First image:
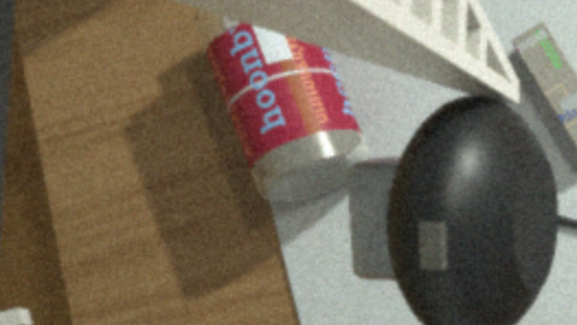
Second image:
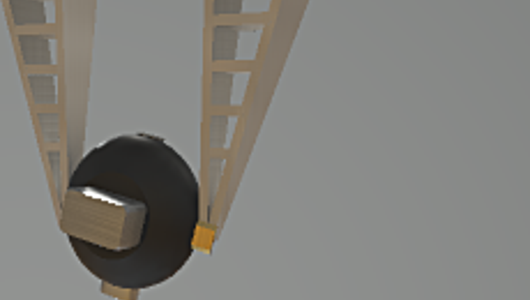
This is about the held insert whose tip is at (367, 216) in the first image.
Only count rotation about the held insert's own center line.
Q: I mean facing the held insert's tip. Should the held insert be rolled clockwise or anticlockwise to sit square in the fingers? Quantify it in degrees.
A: anticlockwise, 11°
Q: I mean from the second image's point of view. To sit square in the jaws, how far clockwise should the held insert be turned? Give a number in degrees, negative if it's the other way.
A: -11
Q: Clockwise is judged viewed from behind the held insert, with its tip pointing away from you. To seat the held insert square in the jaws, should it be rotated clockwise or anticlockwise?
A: clockwise
